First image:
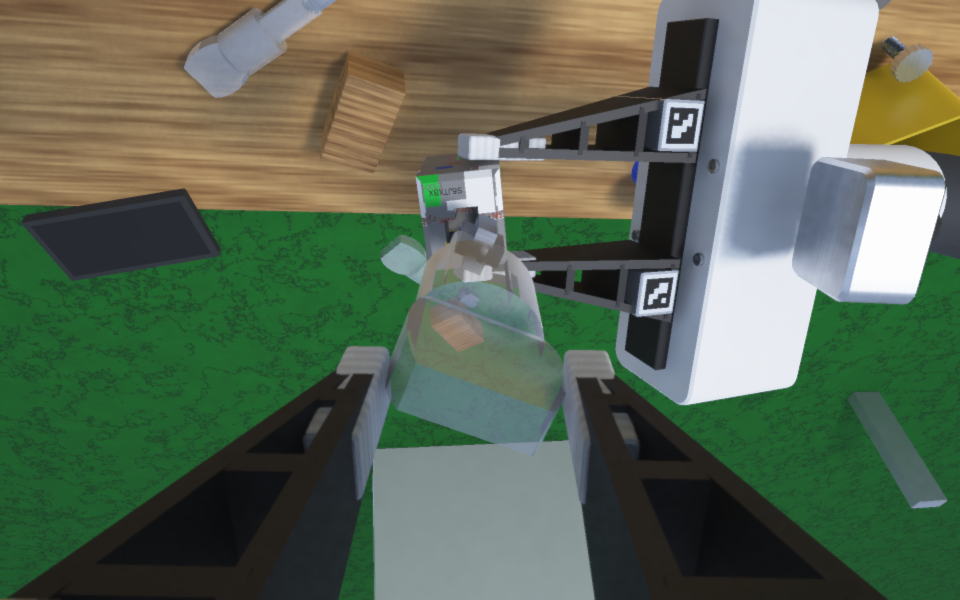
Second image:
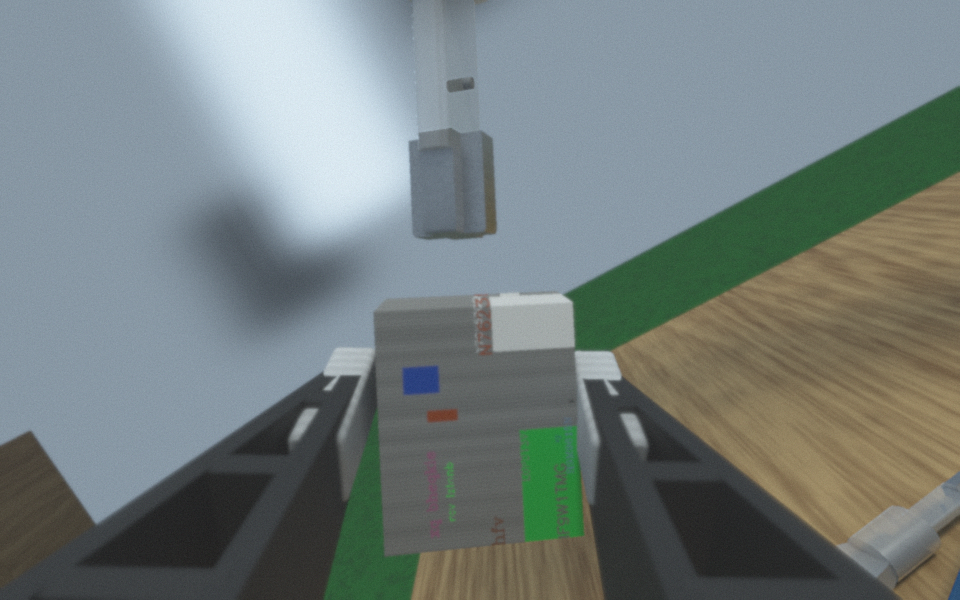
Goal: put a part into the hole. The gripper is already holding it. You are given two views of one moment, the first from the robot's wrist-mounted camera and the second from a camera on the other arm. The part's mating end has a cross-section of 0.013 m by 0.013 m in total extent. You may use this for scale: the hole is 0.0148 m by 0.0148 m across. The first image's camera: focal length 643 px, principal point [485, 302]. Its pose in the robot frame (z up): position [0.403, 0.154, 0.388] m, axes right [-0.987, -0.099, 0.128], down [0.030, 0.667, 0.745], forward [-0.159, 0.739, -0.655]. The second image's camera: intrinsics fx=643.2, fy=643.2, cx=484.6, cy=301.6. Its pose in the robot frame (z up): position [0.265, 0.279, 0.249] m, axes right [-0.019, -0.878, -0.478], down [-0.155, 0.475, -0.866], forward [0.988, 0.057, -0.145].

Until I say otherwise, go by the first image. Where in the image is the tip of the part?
[479, 235]

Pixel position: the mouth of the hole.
[468, 229]

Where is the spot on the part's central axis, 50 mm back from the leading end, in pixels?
[478, 296]

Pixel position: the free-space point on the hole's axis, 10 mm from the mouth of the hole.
[467, 238]

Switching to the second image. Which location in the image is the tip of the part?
[455, 236]

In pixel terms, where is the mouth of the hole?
[451, 297]

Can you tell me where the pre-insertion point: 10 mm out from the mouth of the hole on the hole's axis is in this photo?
[448, 239]

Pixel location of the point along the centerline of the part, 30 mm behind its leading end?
[447, 56]

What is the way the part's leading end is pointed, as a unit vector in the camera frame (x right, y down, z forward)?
[0.05, 1.00, 0.00]

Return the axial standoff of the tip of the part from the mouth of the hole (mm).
10 mm

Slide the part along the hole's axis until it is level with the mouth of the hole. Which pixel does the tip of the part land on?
[458, 296]

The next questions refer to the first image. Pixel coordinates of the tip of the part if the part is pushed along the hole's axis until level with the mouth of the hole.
[480, 226]

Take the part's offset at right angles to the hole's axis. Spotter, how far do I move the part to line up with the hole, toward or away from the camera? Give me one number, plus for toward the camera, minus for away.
-1 mm

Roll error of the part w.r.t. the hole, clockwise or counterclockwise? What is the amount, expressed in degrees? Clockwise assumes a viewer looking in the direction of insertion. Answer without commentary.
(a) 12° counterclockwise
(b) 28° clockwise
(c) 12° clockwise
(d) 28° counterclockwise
b

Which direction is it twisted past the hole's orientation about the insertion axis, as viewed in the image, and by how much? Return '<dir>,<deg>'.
clockwise,28

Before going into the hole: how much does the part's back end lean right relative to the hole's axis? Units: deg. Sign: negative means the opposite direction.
1

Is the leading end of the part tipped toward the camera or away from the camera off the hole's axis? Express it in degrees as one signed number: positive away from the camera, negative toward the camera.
0

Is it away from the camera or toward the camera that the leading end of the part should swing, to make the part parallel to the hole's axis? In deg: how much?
0°

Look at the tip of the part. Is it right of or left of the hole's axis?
right

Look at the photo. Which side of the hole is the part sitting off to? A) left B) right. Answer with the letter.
B

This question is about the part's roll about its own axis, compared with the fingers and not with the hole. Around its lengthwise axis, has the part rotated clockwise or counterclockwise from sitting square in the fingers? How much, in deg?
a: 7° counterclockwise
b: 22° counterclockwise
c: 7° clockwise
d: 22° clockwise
d

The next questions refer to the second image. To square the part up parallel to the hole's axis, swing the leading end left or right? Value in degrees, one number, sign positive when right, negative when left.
0
